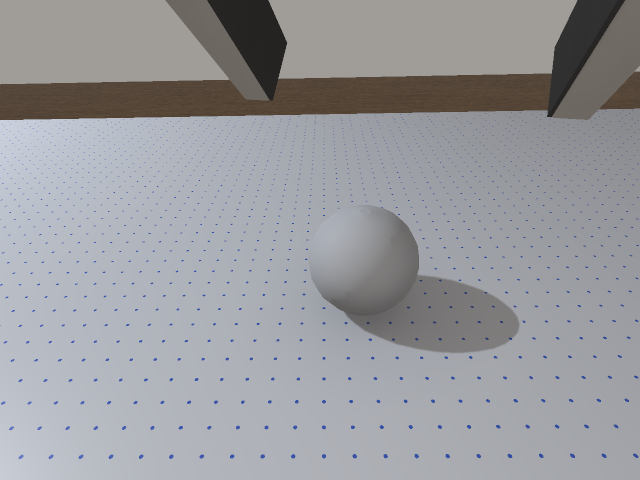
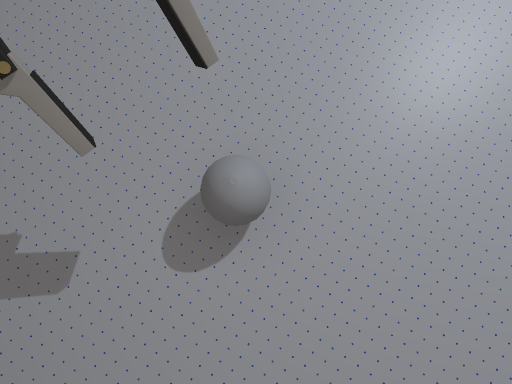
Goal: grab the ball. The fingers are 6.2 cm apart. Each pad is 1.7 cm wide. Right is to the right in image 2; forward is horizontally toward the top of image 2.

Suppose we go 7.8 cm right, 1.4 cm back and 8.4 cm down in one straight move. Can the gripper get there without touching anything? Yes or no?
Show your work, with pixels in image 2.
Path of the gripper's tip: (149, 104) to (295, 180)
Height above the table: 10.7 cm to 2.3 cm
After 7.9 cm, a finger hits the ball at (215, 188).
Answer: No
